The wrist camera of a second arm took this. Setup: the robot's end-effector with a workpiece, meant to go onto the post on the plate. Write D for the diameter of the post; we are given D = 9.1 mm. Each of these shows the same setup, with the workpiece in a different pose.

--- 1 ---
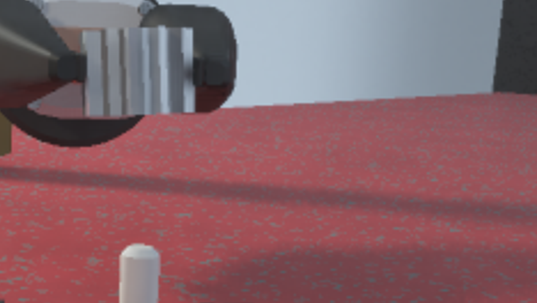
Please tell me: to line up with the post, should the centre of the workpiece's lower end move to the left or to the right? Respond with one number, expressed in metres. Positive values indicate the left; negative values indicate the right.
-0.0019

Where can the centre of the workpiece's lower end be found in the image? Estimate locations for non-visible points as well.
(138, 114)

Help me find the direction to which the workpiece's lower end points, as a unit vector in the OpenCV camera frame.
[0.04, 0.98, 0.20]

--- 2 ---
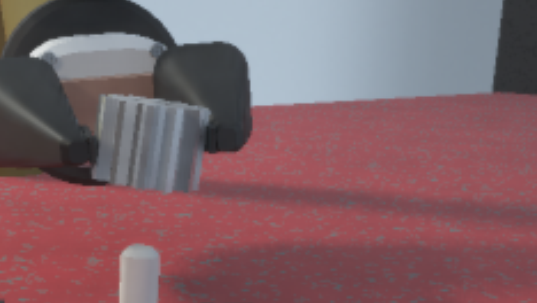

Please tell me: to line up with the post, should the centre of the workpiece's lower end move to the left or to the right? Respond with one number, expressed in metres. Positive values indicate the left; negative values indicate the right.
0.0000

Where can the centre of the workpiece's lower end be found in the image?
(143, 182)

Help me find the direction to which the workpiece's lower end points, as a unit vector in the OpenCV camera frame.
[-0.14, 0.96, 0.26]

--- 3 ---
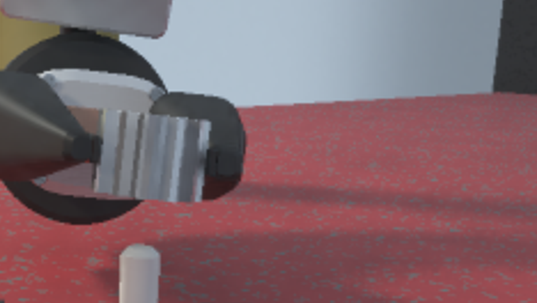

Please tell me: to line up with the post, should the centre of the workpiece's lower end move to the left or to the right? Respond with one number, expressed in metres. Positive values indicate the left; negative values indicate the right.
+0.0006

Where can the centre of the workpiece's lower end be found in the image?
(145, 195)

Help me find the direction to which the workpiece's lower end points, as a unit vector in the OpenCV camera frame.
[-0.11, 0.98, 0.18]

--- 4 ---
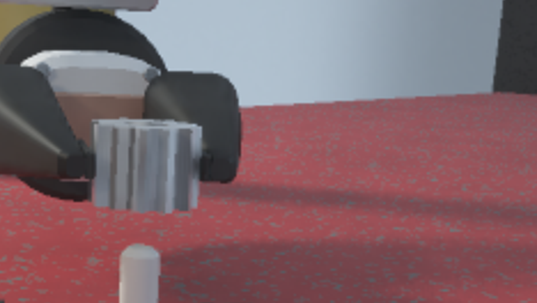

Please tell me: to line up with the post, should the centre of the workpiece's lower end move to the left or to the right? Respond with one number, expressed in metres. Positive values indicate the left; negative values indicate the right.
0.0000

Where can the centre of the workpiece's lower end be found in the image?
(142, 203)

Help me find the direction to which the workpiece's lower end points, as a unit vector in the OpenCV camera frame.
[-0.05, 0.96, 0.26]

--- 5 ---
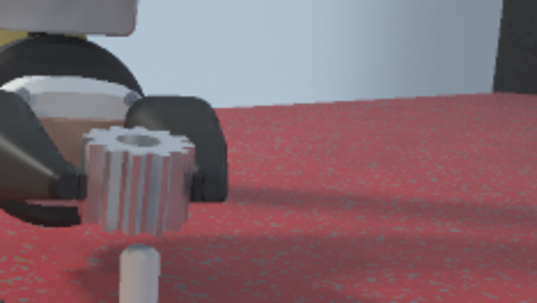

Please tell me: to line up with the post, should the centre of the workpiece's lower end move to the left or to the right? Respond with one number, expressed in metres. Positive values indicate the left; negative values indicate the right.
-0.0022

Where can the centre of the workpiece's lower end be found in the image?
(132, 218)

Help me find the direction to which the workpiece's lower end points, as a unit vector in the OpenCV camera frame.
[-0.08, 0.91, 0.40]
